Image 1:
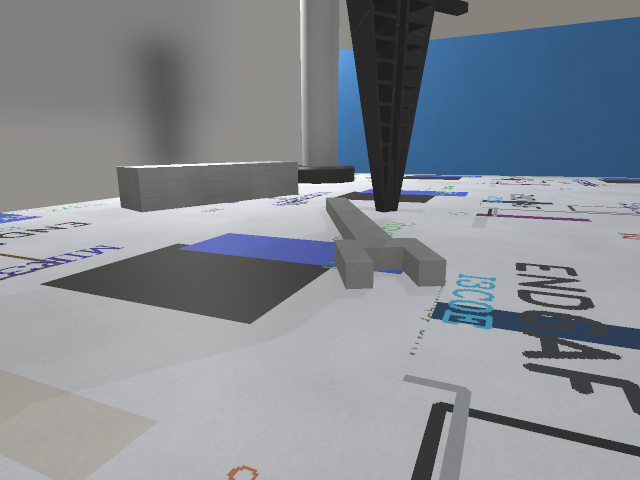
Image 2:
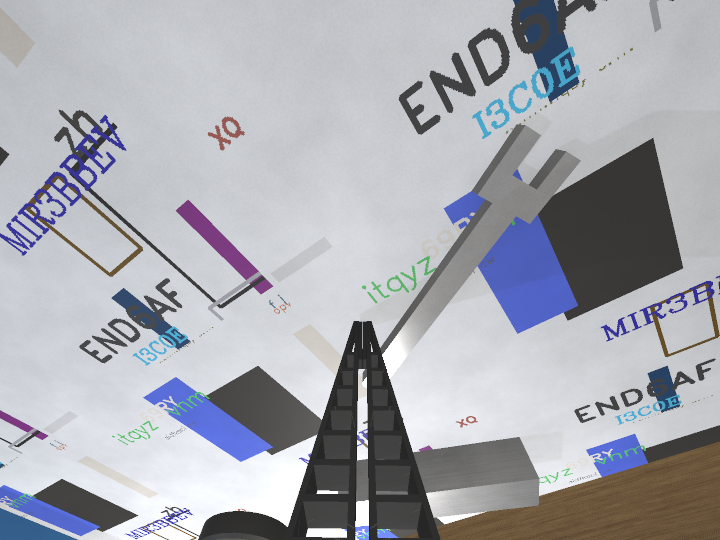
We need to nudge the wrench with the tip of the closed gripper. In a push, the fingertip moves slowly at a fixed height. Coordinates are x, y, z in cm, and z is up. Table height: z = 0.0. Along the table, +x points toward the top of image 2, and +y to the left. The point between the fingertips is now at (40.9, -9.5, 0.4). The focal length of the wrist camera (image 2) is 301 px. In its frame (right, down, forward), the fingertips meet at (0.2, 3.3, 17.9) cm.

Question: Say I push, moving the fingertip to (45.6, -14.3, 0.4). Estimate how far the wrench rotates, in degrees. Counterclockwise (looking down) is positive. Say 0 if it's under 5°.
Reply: 0

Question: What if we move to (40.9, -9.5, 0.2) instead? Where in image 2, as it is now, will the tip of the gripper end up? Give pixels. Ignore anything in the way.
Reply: (362, 323)
